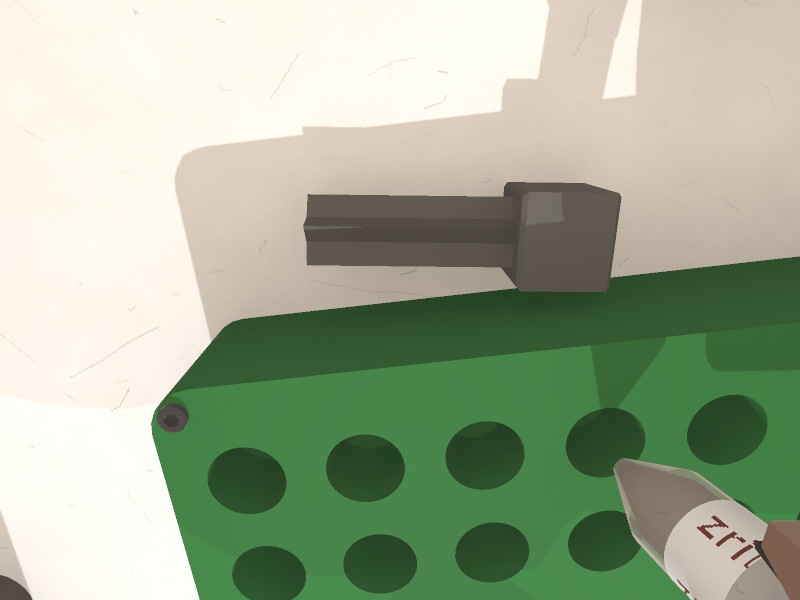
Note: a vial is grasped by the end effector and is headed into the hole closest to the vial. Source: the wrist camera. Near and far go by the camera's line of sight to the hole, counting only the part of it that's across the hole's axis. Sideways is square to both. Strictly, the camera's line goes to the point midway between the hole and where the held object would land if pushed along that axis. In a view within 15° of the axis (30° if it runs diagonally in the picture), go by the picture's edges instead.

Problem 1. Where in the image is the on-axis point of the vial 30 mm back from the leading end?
(748, 579)

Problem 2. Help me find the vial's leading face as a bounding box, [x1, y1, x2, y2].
[613, 458, 631, 476]

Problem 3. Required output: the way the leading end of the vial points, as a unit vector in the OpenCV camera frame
[-0.19, -0.23, 0.96]

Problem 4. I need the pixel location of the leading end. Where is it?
(622, 467)

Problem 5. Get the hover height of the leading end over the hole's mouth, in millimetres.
8 mm

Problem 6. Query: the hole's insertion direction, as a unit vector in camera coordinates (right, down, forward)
[-0.01, -0.30, 0.95]

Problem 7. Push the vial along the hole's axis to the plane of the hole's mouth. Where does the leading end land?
(606, 443)

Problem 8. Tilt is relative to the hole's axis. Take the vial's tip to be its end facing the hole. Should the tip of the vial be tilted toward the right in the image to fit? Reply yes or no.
yes

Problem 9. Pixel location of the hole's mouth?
(605, 443)

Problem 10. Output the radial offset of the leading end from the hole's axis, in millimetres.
0 mm
